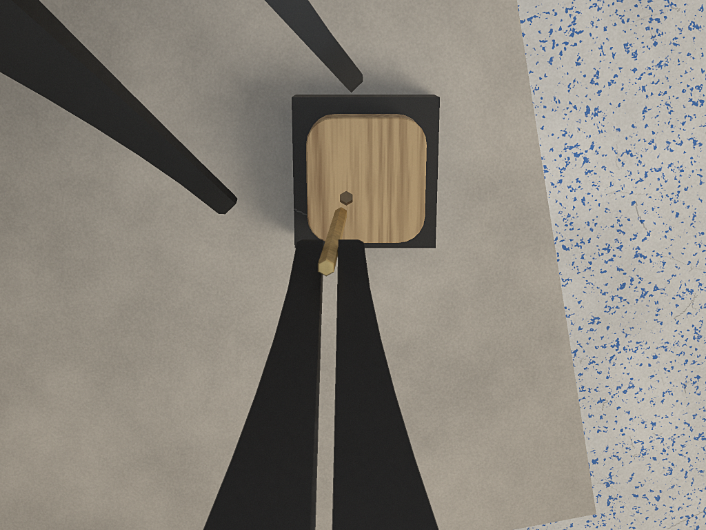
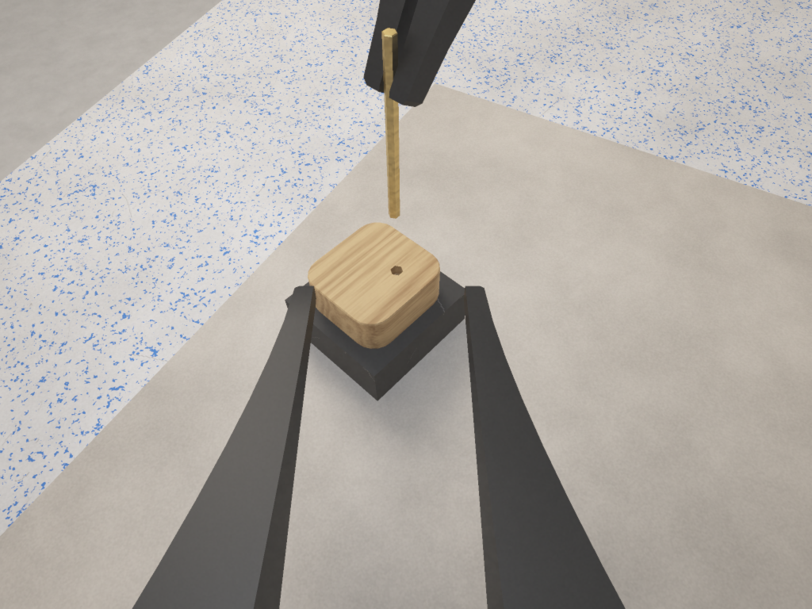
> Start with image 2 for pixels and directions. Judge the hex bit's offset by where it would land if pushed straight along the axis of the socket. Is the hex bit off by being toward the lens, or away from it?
Toward the lens, 1 mm.
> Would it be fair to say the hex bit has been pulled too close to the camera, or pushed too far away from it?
pulled
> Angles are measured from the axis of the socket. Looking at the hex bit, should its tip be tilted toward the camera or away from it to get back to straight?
toward
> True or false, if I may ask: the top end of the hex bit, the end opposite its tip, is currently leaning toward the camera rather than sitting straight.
True
